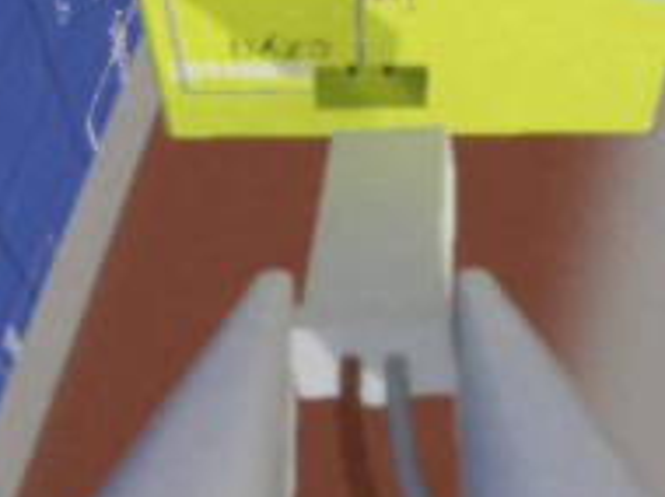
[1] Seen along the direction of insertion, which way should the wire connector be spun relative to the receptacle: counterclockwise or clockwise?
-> It should be spun clockwise.
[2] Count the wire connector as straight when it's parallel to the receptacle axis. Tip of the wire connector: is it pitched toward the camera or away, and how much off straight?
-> Away, 19°
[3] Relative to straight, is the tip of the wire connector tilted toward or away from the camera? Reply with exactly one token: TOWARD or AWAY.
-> AWAY
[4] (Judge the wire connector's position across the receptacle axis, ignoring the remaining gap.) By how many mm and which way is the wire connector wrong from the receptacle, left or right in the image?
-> 1.8 mm right
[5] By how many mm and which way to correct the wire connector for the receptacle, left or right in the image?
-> 1.8 mm left
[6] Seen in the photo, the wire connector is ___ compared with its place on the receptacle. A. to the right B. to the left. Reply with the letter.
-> A
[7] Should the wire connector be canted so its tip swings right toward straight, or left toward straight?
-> Left
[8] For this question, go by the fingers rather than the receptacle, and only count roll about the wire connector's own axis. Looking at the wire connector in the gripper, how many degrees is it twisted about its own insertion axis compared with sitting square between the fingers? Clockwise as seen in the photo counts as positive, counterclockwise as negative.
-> -7°
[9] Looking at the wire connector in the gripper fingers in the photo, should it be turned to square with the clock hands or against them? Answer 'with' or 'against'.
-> with
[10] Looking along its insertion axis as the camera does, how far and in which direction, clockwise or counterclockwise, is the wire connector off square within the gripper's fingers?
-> It's 7° counterclockwise off square in the fingers.
